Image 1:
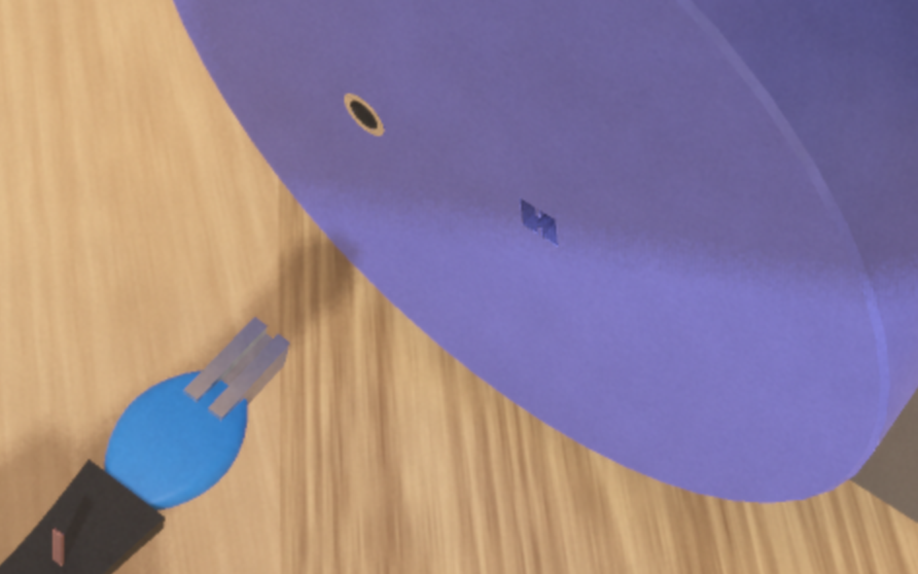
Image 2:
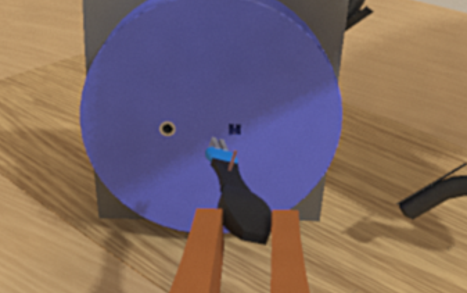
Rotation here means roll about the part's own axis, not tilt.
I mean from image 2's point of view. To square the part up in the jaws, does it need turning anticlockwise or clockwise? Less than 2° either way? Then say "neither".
anticlockwise

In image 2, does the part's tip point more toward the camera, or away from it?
away

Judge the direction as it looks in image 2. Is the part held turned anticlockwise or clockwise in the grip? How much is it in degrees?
19° clockwise

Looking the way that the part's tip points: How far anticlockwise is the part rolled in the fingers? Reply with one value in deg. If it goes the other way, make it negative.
-19

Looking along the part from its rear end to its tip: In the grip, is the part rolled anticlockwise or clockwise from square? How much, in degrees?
19° clockwise
